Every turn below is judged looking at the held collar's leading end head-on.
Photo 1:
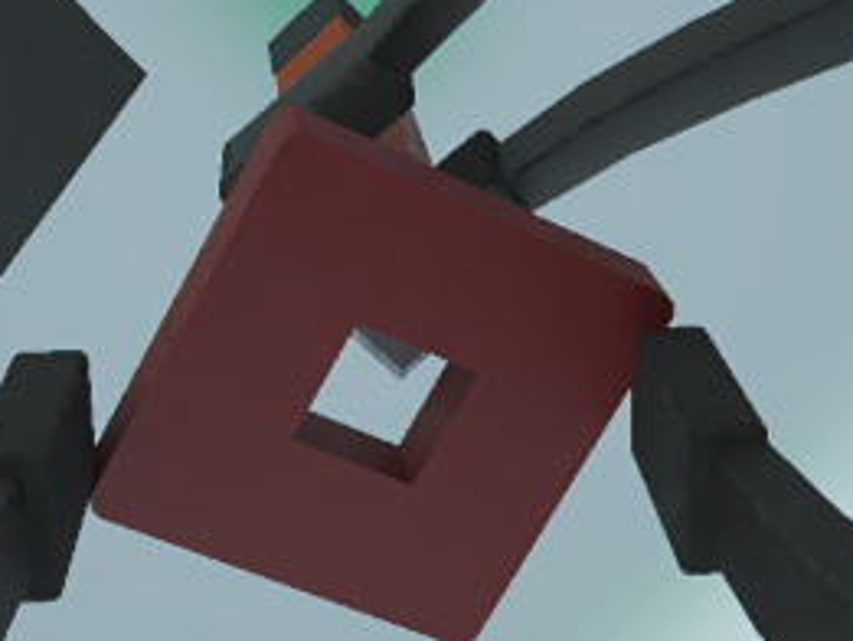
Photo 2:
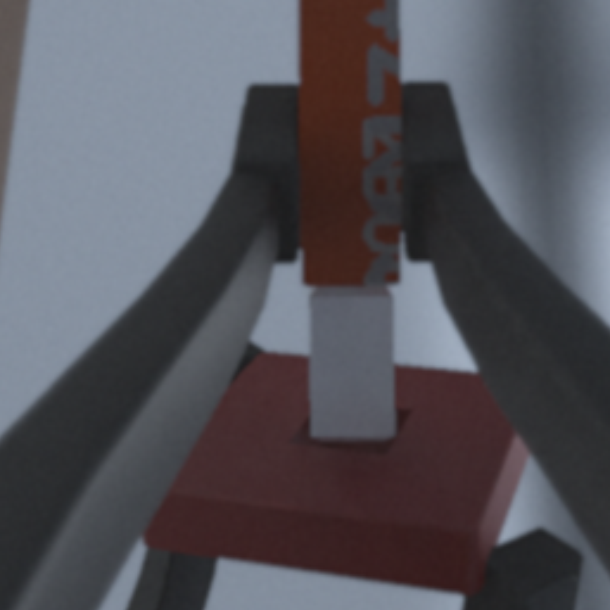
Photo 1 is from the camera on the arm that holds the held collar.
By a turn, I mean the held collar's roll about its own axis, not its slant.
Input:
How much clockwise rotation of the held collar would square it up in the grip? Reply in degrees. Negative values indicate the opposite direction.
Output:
30
